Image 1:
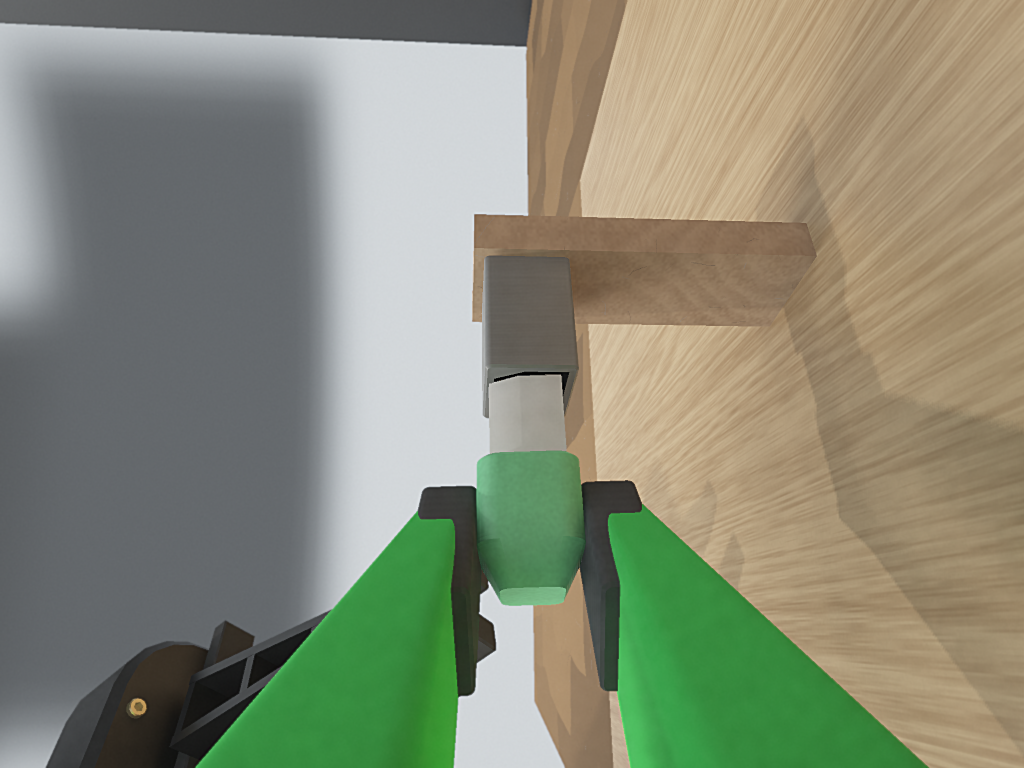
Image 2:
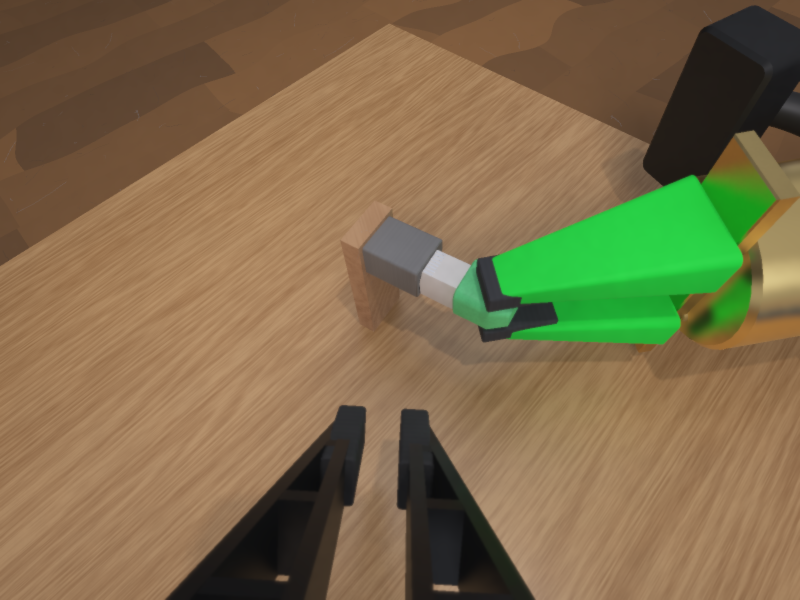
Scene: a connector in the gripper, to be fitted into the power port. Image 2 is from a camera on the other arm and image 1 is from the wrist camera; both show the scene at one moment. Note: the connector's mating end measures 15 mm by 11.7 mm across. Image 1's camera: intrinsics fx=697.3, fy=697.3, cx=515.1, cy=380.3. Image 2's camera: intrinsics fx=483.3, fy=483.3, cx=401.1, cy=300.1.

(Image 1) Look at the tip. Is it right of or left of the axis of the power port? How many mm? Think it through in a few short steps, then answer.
Tip at [524, 397], power port at [528, 394]
Gap along the axis ≈ 0.2 mm
Pushed straight in, it lands at [524, 396]
Its miss has a component of 3.7 px left
Scale that way ≈ 5.91 px/mm
Offset = 3.7 / 5.91 = 0.6 mm
Answer: left, 0.6 mm
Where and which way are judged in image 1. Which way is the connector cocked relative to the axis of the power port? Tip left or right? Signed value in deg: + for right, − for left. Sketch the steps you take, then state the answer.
Tip at [524, 397]
30 mm back along its center line: [531, 574]
If it were straight, that would be at [532, 574]
The difference has a component of 0.2 px left
At about 6.77 px/mm, that's 0.2 / 6.77 = 0.0 mm
Its tail end leans asin(0.0 / 30) = 0° that way
Answer: 0
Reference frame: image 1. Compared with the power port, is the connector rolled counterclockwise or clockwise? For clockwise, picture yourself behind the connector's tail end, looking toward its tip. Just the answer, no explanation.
counterclockwise
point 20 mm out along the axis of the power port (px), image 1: [533, 507]
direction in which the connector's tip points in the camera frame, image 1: [-0.03, -0.86, 0.51]
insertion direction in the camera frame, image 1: [-0.03, -0.86, 0.50]
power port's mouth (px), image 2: [430, 269]
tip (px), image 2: [429, 269]
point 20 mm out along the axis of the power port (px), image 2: [479, 292]
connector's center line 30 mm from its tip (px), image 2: [506, 305]
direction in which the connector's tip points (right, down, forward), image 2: [-0.85, -0.43, 0.31]
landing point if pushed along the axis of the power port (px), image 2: [429, 269]
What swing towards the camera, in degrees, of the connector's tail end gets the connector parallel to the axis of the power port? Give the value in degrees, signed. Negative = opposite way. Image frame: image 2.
0
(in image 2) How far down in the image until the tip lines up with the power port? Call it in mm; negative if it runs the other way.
-0.1
